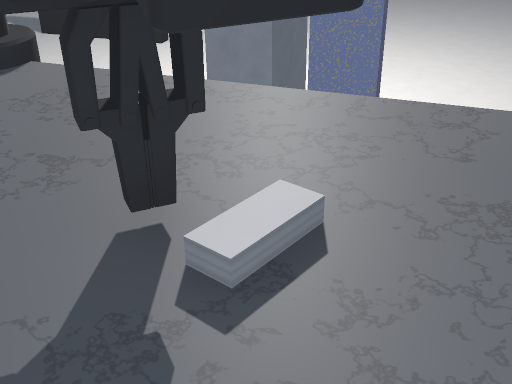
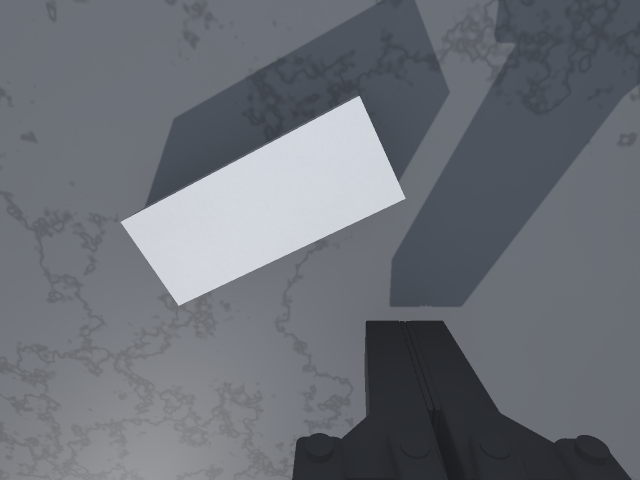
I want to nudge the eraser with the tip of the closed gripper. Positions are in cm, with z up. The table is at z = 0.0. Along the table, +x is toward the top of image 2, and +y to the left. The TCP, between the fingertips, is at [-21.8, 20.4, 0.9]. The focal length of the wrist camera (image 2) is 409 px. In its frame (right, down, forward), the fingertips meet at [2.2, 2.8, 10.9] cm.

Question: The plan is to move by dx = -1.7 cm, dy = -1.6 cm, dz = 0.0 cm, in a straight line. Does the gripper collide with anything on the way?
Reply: No.

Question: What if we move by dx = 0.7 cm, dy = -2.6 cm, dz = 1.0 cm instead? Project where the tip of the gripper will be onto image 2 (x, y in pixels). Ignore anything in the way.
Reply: [523, 345]

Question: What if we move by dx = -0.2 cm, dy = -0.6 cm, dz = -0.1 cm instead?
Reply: [422, 347]

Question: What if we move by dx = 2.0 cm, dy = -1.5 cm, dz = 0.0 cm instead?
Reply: [468, 275]
